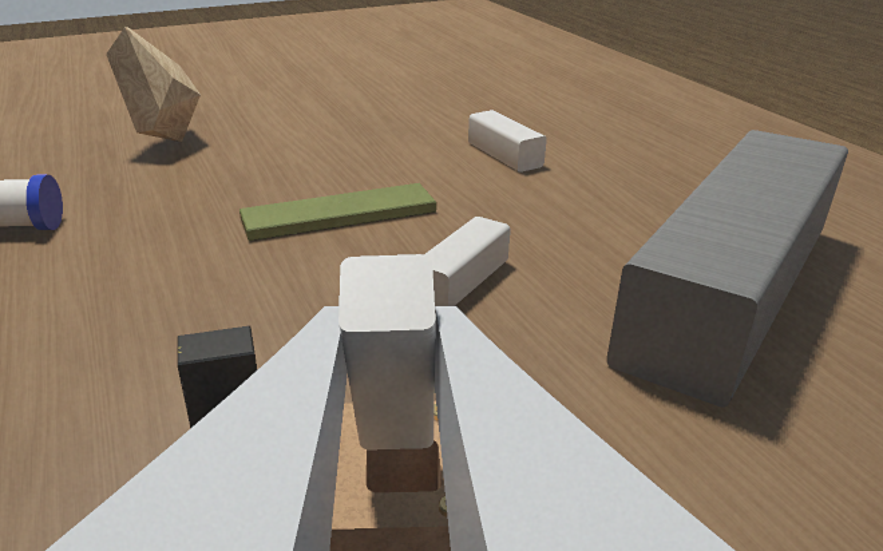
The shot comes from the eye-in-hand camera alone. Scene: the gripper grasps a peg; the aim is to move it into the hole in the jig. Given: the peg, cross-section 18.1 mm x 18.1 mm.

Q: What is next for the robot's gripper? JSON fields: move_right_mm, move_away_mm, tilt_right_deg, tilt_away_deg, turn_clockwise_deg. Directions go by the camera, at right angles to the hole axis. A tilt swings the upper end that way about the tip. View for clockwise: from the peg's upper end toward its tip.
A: {"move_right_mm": 1.7, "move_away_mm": 0.0, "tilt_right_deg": 2, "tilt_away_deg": 21, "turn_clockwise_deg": -1}
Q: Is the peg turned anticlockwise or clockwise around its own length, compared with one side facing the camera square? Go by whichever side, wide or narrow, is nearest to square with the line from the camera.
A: Clockwise
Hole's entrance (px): (403, 464)
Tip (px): (395, 415)
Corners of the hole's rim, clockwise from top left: (366, 440), (437, 438), (443, 491), (365, 493)
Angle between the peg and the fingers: 57°
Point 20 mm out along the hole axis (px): (402, 404)
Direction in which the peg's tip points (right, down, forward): [0.04, 0.58, 0.82]
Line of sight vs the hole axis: 46°
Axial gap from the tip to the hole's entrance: 16.6 mm
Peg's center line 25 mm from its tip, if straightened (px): (394, 331)
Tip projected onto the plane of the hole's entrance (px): (396, 464)
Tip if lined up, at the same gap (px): (402, 415)
